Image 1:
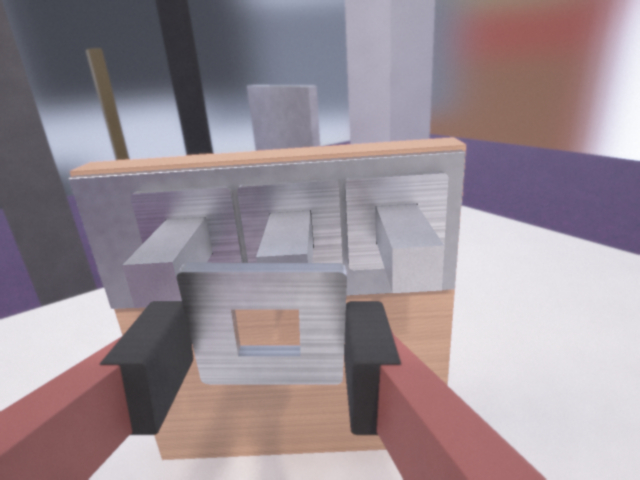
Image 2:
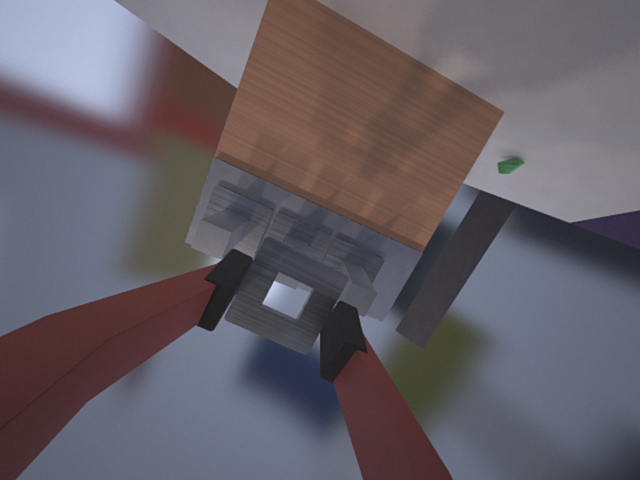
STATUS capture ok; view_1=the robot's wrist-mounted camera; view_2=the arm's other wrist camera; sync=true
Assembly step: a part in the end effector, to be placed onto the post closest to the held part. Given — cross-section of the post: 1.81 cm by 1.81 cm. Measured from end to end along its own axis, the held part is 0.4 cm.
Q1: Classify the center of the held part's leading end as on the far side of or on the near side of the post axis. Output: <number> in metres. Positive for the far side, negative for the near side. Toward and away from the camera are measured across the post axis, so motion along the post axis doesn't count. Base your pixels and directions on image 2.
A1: 0.001
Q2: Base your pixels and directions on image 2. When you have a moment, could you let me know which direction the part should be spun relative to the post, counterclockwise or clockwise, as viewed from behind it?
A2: Counterclockwise
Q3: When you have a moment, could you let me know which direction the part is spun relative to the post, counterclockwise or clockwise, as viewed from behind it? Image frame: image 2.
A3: Clockwise
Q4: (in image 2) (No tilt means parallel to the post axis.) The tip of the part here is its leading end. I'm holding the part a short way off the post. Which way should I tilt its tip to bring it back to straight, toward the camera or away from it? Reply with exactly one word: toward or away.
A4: toward
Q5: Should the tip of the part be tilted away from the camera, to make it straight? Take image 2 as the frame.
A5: No
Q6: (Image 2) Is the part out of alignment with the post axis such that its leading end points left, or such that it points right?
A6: Left
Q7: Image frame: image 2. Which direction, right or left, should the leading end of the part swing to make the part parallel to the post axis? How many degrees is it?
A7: Right, 3°
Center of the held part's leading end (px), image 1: [268, 323]
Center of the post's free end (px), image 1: [284, 277]
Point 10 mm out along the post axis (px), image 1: [281, 292]
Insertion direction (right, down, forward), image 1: [0.00, -0.40, 0.92]
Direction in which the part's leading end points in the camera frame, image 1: [0.00, -0.54, 0.84]
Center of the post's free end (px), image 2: [288, 271]
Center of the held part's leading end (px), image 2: [287, 294]
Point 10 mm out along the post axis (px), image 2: [286, 278]
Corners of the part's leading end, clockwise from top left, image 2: [267, 234], [348, 274], [306, 350], [225, 315]
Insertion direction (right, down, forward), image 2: [-0.04, -0.26, 0.97]
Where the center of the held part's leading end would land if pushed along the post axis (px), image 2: [291, 273]
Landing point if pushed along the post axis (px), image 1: [277, 278]
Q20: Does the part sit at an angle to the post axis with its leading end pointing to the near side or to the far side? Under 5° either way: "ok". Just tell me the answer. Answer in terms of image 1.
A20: Near side
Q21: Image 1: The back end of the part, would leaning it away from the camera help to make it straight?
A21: No
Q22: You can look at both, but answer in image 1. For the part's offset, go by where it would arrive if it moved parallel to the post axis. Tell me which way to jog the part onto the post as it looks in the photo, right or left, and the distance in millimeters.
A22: Right, 2 millimeters
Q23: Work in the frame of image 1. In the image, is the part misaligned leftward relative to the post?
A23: Yes
